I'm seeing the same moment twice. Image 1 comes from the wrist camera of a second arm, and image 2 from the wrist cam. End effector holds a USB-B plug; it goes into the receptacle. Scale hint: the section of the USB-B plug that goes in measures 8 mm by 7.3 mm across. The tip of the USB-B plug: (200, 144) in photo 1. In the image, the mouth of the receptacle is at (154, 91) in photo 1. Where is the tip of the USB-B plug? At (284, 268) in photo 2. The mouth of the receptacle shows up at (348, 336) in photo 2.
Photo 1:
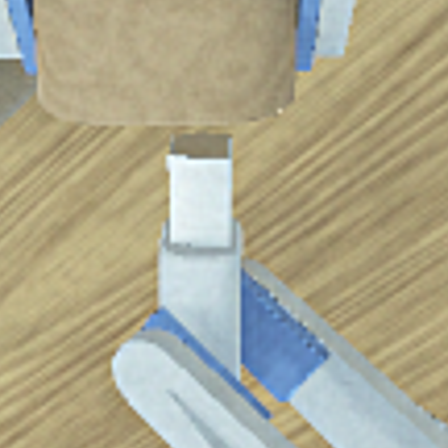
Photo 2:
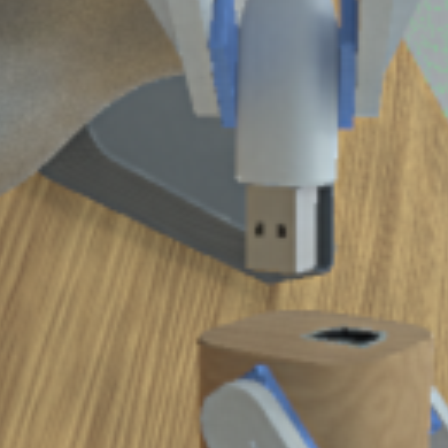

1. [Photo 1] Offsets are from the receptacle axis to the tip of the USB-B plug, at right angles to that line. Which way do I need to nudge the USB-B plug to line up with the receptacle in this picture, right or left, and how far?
Left, 5.3 mm
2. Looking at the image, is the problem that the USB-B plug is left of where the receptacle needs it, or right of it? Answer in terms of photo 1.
It's right of it.
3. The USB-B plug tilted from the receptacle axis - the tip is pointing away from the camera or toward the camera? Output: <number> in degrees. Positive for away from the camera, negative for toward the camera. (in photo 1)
1
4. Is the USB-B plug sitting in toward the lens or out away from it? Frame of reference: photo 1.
out
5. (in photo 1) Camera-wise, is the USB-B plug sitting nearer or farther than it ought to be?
farther
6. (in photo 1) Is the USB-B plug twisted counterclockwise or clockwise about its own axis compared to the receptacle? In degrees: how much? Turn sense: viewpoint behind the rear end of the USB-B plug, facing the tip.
2° counterclockwise
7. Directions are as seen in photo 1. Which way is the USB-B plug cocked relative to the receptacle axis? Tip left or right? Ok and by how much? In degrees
0°
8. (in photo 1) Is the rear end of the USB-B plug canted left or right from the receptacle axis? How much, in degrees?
0°
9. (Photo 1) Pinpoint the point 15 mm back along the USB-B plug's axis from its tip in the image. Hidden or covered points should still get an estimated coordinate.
(201, 255)
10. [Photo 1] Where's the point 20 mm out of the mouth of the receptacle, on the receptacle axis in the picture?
(157, 250)
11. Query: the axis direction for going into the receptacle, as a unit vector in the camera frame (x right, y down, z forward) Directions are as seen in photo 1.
[0.00, -0.87, -0.49]
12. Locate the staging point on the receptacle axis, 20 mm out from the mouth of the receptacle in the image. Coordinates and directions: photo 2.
(351, 194)
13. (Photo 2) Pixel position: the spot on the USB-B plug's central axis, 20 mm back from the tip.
(286, 123)
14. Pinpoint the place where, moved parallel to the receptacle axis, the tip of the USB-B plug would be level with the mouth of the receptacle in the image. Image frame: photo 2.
(283, 335)
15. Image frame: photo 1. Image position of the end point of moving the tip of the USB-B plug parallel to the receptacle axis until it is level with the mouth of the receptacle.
(200, 68)
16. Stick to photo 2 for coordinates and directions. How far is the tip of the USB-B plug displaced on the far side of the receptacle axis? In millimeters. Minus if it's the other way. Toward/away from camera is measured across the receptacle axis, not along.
-0.3
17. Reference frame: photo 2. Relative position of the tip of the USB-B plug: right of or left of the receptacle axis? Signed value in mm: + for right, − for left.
-9.1
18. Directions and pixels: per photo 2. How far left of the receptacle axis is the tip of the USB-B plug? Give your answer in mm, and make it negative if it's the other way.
9.1
